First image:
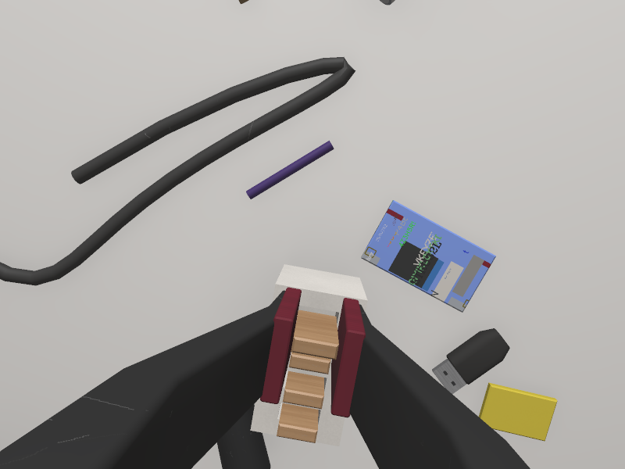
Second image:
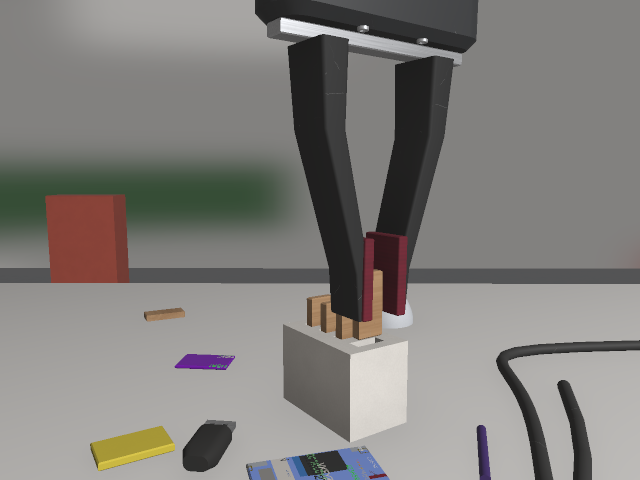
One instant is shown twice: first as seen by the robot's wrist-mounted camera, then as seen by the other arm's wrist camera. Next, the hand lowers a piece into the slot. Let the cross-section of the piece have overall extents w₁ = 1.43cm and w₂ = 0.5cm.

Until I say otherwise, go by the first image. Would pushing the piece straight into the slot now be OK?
Yes. It's lined up and straight, so push it straight in.
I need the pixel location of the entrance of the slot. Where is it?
(316, 317)
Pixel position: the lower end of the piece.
(316, 319)
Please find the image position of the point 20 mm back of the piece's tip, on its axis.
(315, 336)
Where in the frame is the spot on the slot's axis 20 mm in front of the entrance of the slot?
(315, 334)
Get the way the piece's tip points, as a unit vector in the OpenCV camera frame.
[0.02, -0.12, 0.99]
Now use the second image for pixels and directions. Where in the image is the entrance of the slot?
(366, 341)
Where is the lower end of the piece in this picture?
(367, 336)
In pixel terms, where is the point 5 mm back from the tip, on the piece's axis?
(367, 326)
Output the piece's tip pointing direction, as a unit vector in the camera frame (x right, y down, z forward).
[0.01, 0.99, 0.13]
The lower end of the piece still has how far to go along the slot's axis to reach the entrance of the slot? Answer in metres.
0.0026 m
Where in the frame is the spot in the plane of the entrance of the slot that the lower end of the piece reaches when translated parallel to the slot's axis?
(367, 341)
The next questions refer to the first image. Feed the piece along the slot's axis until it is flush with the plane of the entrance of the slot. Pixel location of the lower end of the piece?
(316, 317)
